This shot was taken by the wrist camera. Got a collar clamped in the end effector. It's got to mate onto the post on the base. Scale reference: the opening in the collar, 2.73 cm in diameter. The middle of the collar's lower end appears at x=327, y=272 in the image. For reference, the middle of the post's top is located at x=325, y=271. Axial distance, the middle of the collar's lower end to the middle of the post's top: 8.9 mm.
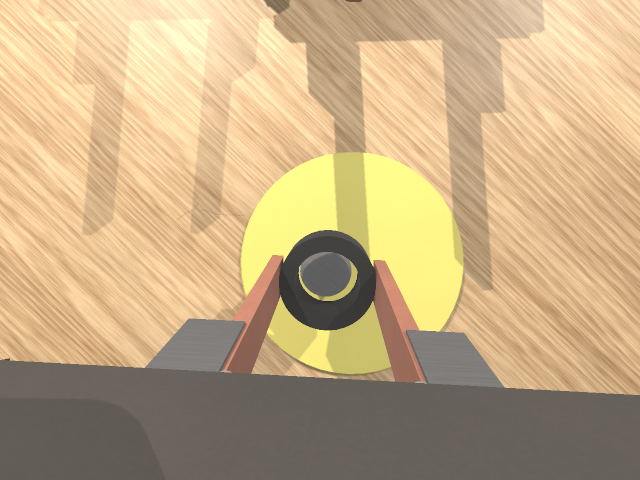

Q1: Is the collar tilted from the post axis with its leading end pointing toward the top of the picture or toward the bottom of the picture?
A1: Up
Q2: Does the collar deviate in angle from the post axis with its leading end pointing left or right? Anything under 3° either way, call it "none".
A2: none
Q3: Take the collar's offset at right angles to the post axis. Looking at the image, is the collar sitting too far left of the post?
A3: No
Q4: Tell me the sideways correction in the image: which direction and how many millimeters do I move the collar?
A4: Left, 1 mm
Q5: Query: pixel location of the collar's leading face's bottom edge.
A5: x=328, y=314
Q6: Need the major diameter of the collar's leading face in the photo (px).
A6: 87
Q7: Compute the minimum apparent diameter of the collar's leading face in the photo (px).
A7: 84
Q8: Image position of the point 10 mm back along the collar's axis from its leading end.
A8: x=327, y=278
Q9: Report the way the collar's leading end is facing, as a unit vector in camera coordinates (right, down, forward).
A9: [0.03, -0.15, 0.99]
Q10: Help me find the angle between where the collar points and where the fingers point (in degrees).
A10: 3.4
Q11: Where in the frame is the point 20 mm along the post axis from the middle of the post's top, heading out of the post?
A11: x=326, y=276
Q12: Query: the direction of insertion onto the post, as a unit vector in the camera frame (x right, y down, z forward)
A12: [0.01, -0.03, 1.00]
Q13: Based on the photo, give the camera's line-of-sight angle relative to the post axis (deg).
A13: 6.1
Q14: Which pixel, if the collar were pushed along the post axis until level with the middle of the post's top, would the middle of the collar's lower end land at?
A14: x=327, y=270
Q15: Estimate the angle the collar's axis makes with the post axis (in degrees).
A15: 7.3
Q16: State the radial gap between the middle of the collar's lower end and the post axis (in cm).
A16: 0.1
